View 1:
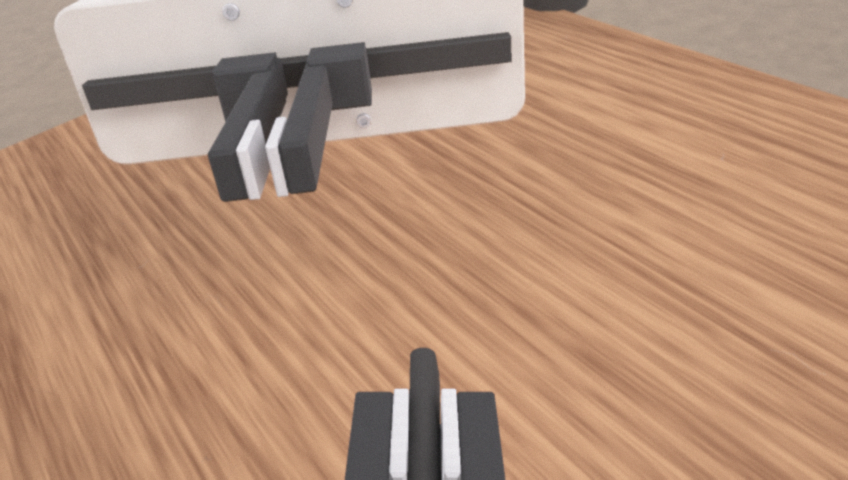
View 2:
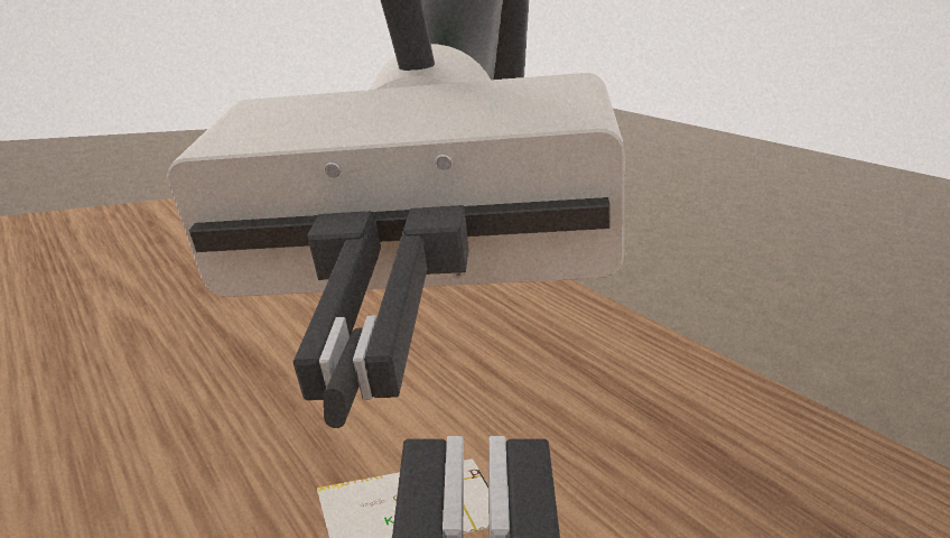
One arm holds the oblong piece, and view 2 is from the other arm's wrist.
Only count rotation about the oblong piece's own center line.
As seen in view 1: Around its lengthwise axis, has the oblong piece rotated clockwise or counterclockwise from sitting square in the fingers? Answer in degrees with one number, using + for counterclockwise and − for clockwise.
7.6
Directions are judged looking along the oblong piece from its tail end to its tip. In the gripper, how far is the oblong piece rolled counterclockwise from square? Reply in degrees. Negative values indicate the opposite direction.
7.6
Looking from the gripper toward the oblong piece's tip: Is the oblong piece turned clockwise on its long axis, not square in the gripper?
no
